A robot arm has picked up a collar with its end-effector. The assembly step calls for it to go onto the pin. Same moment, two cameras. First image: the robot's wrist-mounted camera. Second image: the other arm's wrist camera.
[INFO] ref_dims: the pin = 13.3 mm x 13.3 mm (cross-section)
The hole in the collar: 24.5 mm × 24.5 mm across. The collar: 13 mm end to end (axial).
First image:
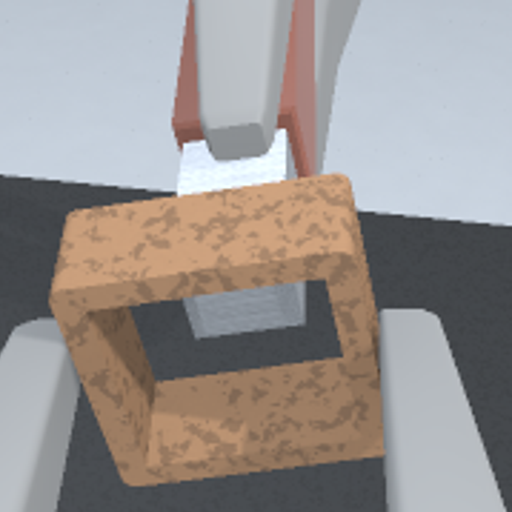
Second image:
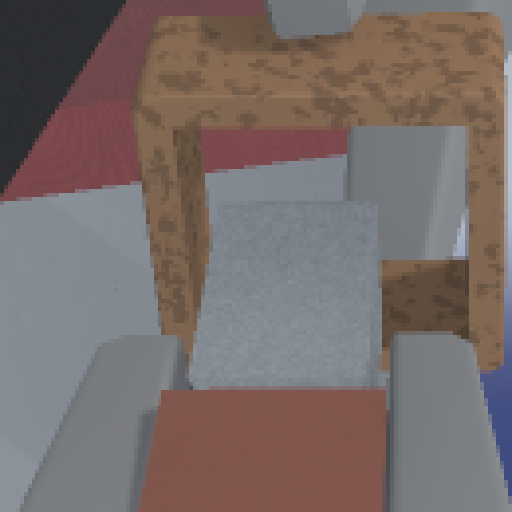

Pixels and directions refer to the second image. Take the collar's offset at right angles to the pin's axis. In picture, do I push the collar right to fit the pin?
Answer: No
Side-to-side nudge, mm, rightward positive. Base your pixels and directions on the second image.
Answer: -1.9 mm
